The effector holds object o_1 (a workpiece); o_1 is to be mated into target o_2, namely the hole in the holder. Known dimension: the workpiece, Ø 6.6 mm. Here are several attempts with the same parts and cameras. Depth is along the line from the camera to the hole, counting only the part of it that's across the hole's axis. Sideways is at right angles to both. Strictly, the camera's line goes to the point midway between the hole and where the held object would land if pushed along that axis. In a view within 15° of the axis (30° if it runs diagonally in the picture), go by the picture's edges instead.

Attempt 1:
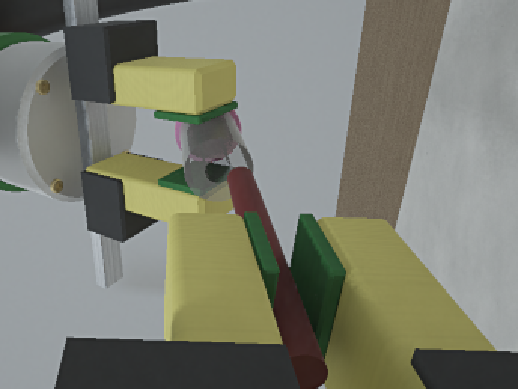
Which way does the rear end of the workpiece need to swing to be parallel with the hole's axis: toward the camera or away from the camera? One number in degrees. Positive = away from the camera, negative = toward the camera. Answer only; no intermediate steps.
2
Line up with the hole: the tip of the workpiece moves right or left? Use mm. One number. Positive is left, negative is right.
5
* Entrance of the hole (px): (218, 170)
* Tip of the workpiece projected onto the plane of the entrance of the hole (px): (236, 168)

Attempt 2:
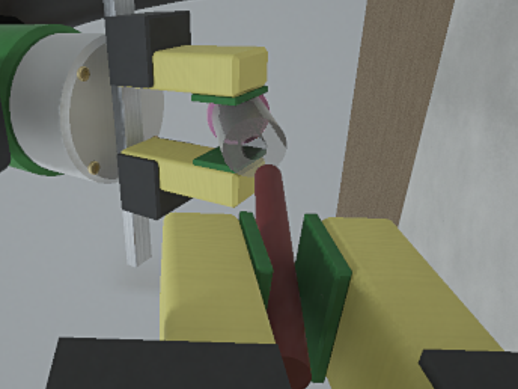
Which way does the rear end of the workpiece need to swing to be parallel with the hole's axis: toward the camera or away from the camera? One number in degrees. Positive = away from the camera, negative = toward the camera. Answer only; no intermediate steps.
5
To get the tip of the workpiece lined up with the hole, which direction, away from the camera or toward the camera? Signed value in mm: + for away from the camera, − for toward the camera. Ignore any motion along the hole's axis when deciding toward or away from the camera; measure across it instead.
0
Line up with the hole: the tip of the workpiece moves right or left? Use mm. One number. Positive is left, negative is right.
0
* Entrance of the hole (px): (254, 148)
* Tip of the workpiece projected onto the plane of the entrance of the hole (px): (254, 148)

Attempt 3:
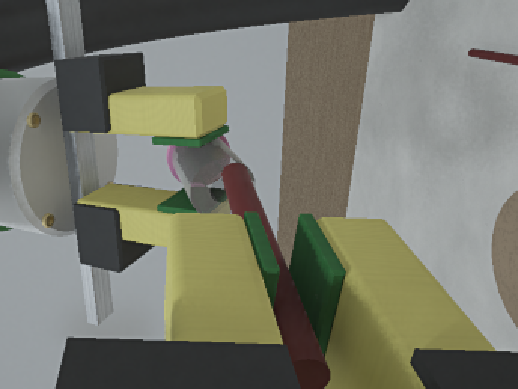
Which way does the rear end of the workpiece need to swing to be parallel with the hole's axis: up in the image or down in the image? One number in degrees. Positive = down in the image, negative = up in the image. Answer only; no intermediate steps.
-5
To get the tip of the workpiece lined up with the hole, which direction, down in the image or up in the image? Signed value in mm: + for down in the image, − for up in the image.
7
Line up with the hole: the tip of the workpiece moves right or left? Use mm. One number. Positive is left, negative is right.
0
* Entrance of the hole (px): (223, 190)
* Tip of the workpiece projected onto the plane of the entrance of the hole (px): (226, 164)

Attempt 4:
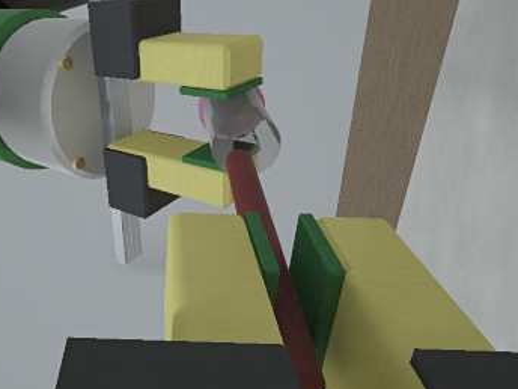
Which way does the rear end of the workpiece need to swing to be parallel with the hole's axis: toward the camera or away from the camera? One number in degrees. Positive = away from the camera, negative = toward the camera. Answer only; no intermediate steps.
-3
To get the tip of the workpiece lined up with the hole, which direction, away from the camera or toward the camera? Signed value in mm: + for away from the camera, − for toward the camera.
1
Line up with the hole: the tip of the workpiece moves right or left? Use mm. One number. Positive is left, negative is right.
-3
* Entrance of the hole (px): (246, 146)
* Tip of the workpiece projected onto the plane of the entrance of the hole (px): (233, 145)

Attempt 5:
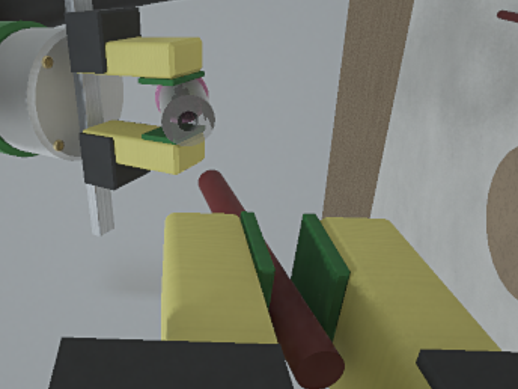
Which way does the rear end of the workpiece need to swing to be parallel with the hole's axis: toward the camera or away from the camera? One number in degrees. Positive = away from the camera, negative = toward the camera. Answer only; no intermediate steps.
1
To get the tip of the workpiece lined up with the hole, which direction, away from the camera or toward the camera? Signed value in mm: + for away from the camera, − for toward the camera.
-1
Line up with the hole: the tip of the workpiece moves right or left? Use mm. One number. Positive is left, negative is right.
2
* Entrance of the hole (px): (188, 121)
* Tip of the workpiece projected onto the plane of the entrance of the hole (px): (193, 123)

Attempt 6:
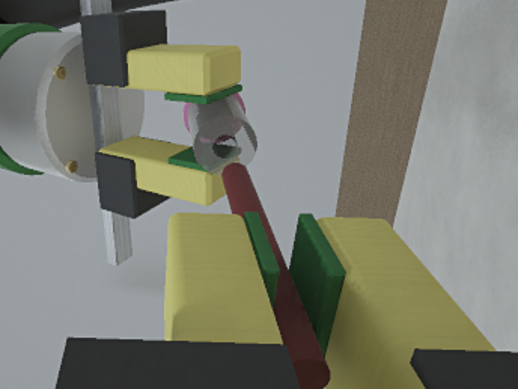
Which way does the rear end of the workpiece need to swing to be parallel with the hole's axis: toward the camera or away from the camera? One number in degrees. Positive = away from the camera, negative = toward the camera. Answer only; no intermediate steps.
0
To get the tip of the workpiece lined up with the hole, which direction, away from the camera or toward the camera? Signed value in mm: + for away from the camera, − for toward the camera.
0
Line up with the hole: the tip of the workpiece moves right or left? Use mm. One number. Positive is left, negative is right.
0
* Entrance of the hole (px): (225, 146)
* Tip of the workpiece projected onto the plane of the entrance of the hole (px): (225, 146)

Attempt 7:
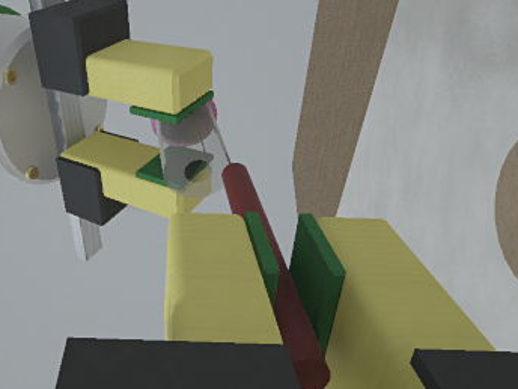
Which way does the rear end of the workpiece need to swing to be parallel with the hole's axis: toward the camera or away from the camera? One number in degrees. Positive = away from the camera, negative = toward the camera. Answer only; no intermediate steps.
11
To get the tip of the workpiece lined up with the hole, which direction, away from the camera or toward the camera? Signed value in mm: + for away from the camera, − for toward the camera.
1
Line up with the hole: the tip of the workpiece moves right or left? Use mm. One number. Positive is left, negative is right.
9
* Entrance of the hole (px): (197, 171)
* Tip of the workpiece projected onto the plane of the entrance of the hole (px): (229, 159)
